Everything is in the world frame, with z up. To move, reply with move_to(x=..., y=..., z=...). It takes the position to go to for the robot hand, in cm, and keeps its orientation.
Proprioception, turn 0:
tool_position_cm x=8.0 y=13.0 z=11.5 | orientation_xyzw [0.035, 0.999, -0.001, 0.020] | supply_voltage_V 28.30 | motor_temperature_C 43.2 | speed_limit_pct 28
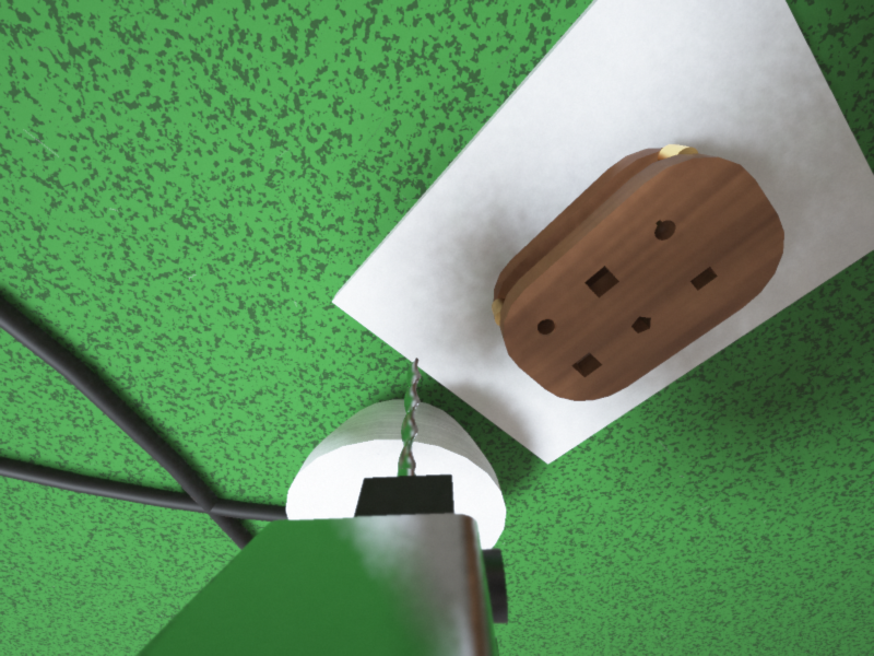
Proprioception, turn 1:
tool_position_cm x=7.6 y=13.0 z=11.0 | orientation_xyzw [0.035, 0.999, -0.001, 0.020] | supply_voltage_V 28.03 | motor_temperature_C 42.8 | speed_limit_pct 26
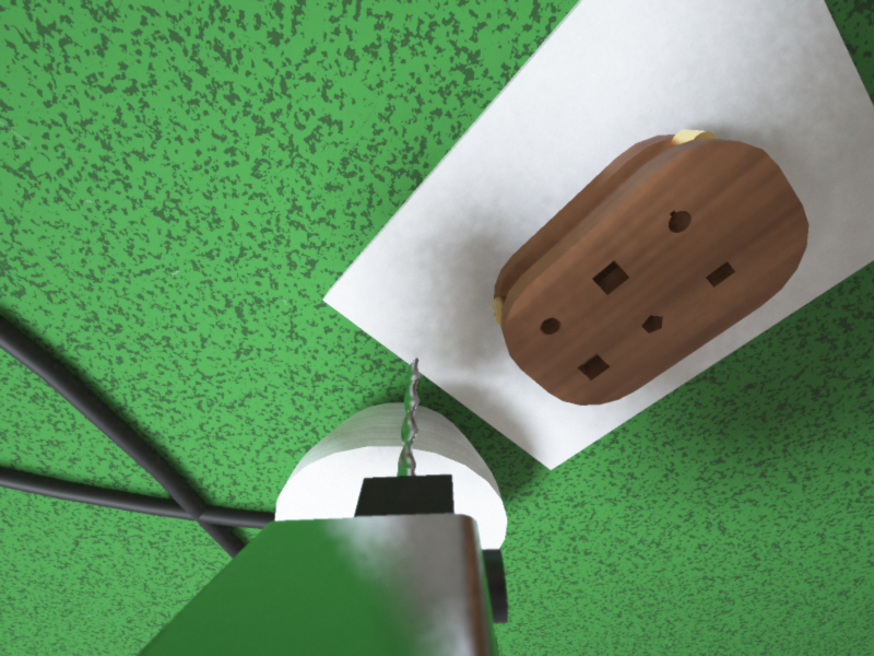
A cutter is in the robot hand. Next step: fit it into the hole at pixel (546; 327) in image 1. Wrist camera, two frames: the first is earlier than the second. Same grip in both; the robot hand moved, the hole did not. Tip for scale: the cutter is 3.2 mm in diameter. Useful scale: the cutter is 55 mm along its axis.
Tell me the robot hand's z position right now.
11.0
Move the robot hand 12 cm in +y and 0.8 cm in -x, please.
move_to(x=6.8, y=25.0, z=11.0)
